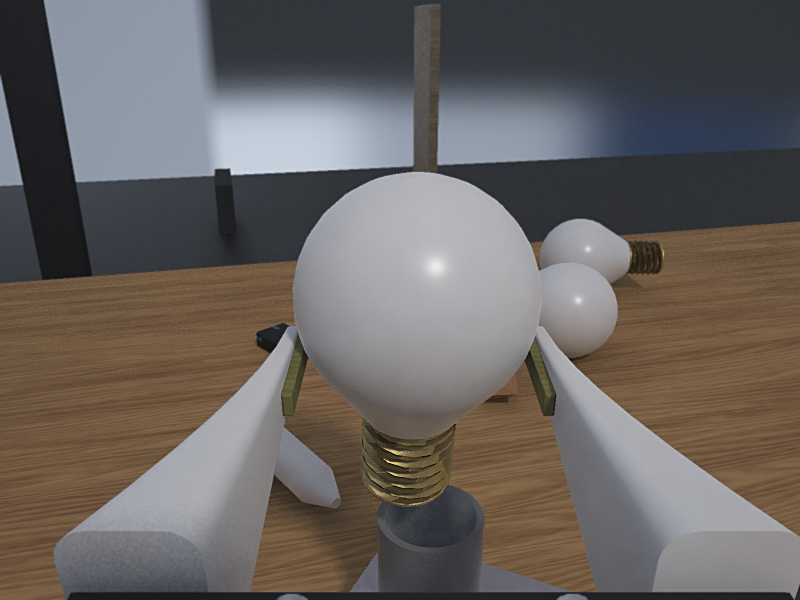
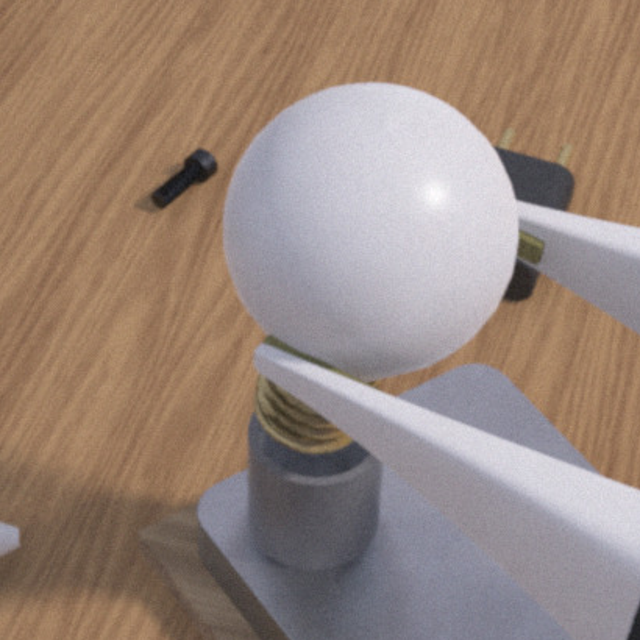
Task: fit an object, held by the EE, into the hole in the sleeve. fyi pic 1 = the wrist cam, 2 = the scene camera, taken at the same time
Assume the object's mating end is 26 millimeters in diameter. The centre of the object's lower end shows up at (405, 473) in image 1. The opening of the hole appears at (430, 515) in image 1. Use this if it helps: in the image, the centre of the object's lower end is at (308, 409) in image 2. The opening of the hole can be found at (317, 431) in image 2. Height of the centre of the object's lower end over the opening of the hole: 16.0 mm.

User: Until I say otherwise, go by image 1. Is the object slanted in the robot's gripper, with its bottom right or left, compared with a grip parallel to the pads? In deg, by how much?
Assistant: 2 degrees left
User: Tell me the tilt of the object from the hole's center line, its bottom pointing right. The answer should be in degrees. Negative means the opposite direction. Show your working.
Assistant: Bottom at (405, 473)
50 mm back along its center line: (414, 330)
If it were straight, that would be at (406, 312)
The difference has a component of 8.9 px right
At about 3.97 px/mm, that's 8.9 / 3.97 = 2.2 mm
Its upper end leans asin(2.2 / 50) = 3° that way, so its bottom points left
Answer: -3
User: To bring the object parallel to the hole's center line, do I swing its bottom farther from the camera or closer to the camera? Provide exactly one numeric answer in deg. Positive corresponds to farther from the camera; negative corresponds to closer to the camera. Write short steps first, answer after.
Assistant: Bottom at (405, 473)
50 mm back along its center line: (414, 330)
If it were straight, that would be at (406, 312)
The difference has a component of 14.8 px closer to the camera
At about 1.58 px/mm, that's 14.8 / 1.58 = 9.4 mm
Its upper end leans asin(9.4 / 50) = 11° that way, so its bottom points farther from the camera
Answer: -11
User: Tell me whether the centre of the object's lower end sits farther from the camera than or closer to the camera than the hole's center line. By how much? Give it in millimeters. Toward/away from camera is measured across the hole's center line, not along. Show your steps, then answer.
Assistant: Image 1: bottom at (405, 473), hole at (430, 515)
Image 2: bottom at (308, 409), hole at (317, 431)
Let g be the gap along the axis, d the offset away from image 1's camera, and s the offset to the right in image 1
s ≈ -7.4 mm
In image 1 it looks 11.0 mm out along the axis: 0.78 g + 0.63 d + 0.01 s = 11.0
In image 2 it looks -2.1 mm across the axis (right is positive): -0.85 d + 0.53 s = -2.1
Solving: g = 15.9 mm, d = -2.1 mm
Answer: 2.1 mm closer
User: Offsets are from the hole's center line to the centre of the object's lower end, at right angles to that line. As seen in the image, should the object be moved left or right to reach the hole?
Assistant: Right
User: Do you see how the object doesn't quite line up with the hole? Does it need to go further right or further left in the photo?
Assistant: It needs to go further right.
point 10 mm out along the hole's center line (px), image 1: (431, 487)
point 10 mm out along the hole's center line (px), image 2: (318, 402)
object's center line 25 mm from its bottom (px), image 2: (333, 339)
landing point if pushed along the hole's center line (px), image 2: (307, 456)
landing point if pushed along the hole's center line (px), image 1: (405, 519)
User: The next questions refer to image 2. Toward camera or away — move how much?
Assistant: 7.4 mm away from the camera.
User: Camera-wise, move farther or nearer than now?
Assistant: Farther
